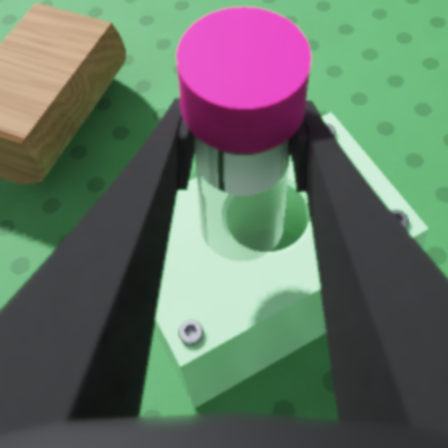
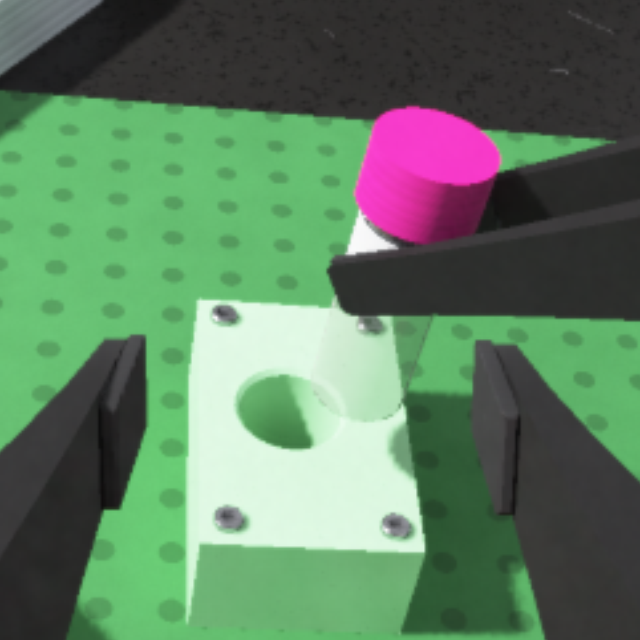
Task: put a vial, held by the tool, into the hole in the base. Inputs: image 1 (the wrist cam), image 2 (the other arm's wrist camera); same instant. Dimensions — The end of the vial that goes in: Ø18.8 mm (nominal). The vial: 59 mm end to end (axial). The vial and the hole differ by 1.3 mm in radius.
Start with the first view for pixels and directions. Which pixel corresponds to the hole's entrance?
(267, 212)
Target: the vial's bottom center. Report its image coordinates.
(241, 225)
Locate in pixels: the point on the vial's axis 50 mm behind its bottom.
(243, 86)
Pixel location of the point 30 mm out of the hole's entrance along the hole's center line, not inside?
(261, 141)
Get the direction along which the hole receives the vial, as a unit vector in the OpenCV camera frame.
[0.07, 0.66, 0.75]
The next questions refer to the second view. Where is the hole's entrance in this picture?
(290, 407)
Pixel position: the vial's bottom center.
(356, 391)
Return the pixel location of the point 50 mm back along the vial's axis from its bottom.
(423, 185)
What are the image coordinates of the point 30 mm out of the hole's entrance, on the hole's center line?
(311, 302)
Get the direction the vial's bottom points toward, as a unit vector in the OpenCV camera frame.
[-0.22, 0.75, 0.63]
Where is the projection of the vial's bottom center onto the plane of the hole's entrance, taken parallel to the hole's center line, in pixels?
(341, 451)
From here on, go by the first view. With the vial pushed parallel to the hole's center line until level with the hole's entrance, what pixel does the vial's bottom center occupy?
(246, 263)
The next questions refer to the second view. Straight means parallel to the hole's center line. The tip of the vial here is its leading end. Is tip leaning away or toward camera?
toward
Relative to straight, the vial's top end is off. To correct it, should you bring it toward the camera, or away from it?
toward
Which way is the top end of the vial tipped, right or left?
It's tipped right.
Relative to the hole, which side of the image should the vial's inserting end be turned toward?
Right
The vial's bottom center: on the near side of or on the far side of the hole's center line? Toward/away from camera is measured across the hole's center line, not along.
Near side
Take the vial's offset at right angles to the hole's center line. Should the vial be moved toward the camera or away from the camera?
away from the camera
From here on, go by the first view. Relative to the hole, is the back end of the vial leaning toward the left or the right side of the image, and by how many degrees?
Toward the right side, 4.1 degrees
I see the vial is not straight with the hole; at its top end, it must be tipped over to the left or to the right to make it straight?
It must be tipped to the left.
